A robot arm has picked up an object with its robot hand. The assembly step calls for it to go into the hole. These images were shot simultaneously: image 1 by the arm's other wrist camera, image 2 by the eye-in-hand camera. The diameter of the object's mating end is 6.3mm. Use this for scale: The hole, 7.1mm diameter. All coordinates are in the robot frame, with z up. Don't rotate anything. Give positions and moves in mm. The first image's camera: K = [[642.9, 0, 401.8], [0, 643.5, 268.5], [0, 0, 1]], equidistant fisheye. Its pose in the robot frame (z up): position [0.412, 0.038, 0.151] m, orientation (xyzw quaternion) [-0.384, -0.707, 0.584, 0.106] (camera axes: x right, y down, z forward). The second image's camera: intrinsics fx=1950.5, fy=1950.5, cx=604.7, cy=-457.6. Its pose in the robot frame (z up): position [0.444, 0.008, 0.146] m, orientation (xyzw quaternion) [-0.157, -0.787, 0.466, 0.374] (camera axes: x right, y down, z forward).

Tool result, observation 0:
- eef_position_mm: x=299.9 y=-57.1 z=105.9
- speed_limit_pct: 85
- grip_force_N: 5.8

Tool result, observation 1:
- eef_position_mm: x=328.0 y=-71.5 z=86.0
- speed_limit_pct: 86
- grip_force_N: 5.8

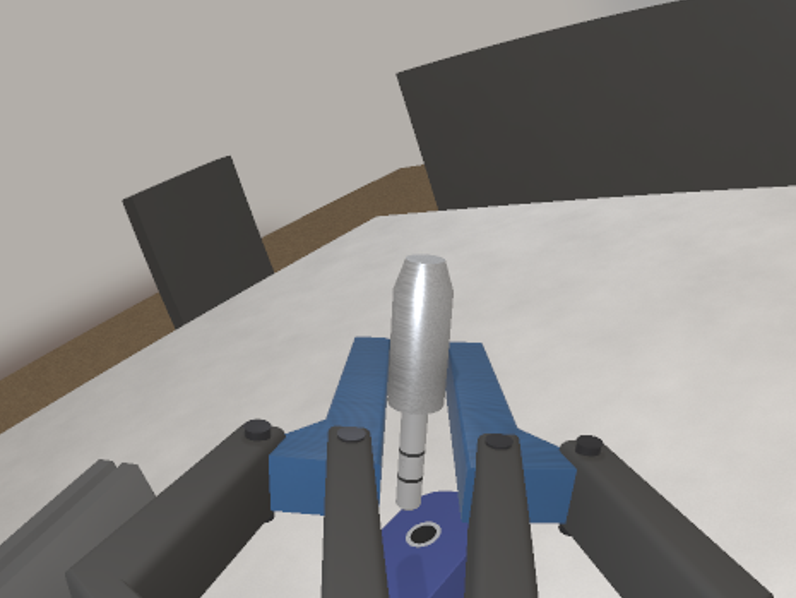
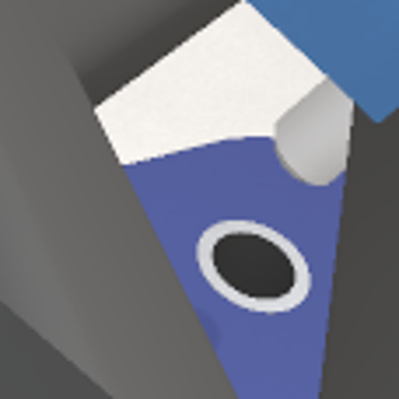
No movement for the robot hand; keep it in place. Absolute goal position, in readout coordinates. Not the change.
x=328.0 y=-71.5 z=86.0
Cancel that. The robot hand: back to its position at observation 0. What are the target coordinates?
x=299.9 y=-57.1 z=105.9
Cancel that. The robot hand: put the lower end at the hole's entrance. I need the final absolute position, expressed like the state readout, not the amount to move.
x=327.6 y=-70.4 z=75.7
